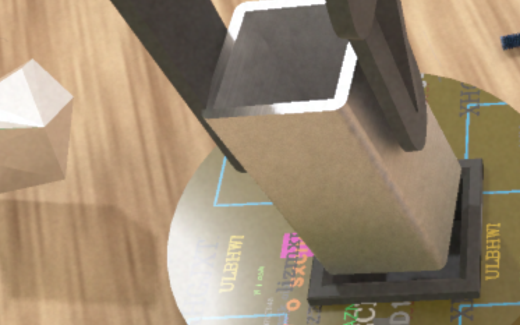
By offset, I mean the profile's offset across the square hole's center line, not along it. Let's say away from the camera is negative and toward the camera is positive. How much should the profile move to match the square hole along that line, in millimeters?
-2.4 mm
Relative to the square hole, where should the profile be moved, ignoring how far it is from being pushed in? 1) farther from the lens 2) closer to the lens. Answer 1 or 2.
1
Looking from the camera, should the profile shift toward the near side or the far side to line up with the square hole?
Far side
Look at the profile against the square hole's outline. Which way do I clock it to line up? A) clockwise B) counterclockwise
B
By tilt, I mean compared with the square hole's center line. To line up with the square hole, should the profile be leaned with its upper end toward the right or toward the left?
Its upper end should be leaned toward the right.
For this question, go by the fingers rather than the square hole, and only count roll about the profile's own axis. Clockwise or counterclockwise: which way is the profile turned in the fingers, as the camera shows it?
clockwise
